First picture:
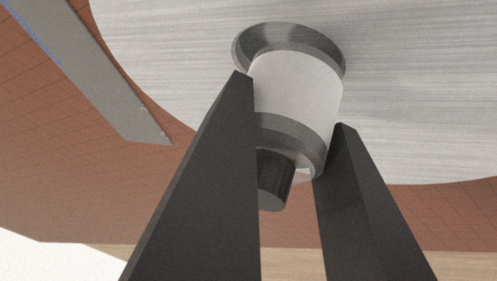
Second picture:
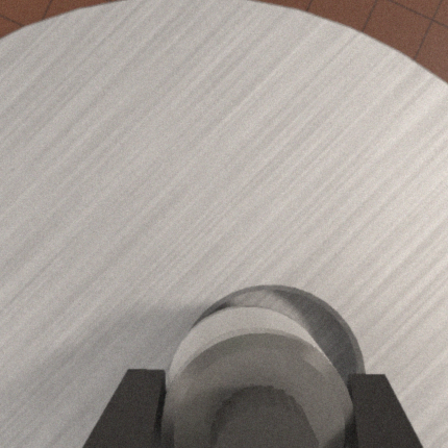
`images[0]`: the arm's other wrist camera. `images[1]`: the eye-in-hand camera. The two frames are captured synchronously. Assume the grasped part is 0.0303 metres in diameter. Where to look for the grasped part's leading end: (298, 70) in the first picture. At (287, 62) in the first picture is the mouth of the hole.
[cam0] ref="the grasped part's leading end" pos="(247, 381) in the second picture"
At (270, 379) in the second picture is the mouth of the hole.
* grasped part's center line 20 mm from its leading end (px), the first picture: (283, 121)
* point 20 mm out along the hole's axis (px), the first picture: (274, 114)
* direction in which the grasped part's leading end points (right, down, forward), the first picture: [0.29, -0.83, 0.47]
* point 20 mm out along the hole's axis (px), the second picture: (271, 405)
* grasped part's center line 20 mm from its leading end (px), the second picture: (253, 408)
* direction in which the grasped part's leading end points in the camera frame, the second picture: [-0.08, -0.01, 1.00]
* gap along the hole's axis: 1 mm
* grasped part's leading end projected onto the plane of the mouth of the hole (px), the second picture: (247, 379)
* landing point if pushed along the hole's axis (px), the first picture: (299, 68)
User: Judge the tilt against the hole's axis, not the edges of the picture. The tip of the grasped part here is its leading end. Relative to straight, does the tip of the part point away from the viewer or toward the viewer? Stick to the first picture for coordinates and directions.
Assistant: away
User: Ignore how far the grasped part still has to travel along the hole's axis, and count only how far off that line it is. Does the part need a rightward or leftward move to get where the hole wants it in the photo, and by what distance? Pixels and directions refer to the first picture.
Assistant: Leftward, 4 mm
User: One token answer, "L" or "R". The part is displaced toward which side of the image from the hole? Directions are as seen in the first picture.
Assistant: R
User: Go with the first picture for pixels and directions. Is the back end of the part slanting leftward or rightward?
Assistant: It slants leftward.
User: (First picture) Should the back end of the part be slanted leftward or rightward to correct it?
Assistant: It should be slanted rightward.
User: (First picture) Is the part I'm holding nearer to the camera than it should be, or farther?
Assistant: It's farther than it should be.
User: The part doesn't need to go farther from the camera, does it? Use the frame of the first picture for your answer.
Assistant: No, it doesn't.
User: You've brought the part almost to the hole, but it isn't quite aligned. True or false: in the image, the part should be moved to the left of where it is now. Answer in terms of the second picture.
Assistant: False
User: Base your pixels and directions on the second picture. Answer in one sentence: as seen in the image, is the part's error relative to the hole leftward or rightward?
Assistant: Its error is leftward.
